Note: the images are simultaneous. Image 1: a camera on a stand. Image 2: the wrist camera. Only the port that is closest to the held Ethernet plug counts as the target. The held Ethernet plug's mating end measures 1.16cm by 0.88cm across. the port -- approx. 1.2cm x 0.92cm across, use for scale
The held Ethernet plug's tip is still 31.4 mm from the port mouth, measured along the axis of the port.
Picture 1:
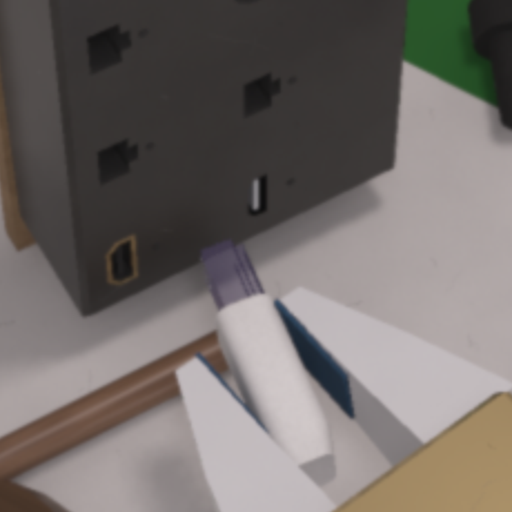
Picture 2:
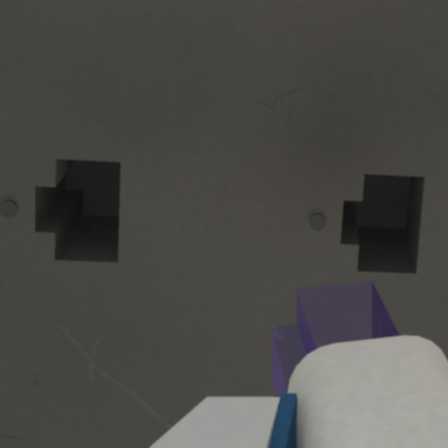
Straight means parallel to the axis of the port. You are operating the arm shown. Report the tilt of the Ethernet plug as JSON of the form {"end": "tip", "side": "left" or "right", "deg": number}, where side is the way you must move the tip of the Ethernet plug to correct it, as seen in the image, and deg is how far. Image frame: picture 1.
{"end": "tip", "side": "left", "deg": 8}
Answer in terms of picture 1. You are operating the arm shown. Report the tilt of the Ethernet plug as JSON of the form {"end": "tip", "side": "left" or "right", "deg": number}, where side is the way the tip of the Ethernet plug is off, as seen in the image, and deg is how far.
{"end": "tip", "side": "right", "deg": 8}
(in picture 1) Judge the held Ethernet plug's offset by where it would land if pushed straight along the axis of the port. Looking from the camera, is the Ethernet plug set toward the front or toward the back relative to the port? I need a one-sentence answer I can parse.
It is set toward the back.
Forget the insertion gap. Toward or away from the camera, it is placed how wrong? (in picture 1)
Too far away from the camera
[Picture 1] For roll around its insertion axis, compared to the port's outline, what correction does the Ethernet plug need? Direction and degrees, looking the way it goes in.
Clockwise 4°
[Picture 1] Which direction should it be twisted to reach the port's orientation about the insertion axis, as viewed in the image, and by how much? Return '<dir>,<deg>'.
clockwise,4
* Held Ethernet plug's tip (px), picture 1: [217, 259]
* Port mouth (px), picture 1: [113, 162]
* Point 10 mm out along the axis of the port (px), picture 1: [136, 196]
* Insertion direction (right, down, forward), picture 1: [-0.51, -0.65, 0.56]
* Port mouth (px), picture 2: [390, 224]
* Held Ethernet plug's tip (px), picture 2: [334, 345]
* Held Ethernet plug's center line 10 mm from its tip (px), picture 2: [356, 402]
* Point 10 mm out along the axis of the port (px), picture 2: [396, 256]
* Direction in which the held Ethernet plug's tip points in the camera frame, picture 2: [-0.26, -0.21, 0.94]
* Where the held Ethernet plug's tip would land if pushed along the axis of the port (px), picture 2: [330, 220]
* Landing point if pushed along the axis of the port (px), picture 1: [143, 148]
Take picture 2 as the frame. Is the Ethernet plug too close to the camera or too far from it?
Too close
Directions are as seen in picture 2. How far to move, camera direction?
1 mm away from the camera.
